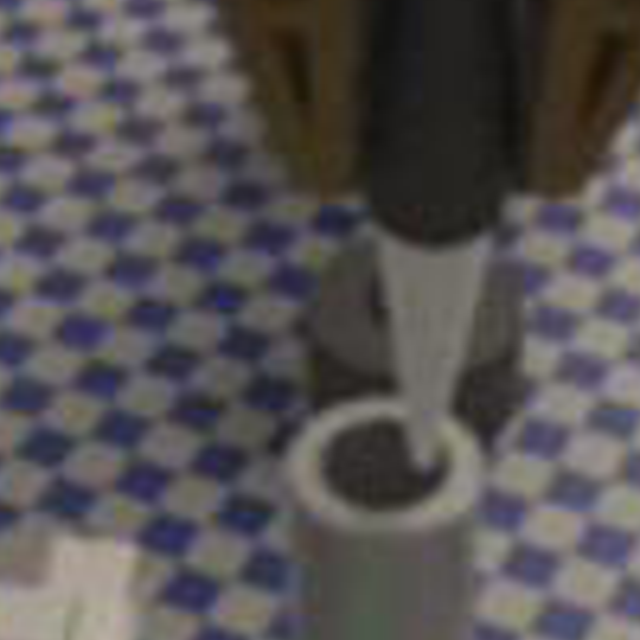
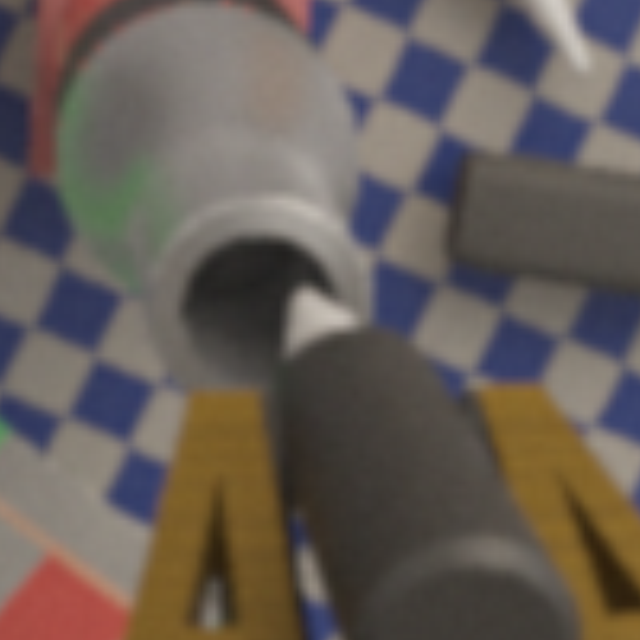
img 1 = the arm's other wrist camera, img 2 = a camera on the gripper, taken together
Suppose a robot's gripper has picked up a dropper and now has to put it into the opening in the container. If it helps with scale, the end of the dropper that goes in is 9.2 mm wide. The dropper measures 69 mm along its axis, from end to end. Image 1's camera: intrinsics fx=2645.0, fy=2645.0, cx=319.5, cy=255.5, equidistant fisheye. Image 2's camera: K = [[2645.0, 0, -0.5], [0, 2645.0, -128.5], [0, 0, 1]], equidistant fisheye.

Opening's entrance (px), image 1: [384, 463]
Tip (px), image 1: [423, 459]
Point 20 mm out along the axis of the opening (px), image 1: [386, 280]
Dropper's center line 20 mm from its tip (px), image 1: [432, 275]
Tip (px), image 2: [305, 304]
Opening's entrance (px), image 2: [259, 309]
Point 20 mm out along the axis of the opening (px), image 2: [285, 384]
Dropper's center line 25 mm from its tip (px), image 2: [350, 400]
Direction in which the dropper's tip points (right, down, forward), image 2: [0.00, -0.08, 1.00]
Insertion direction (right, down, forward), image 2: [0.01, -0.08, 1.00]
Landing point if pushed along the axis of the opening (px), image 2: [305, 303]
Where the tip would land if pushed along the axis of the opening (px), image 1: [423, 460]
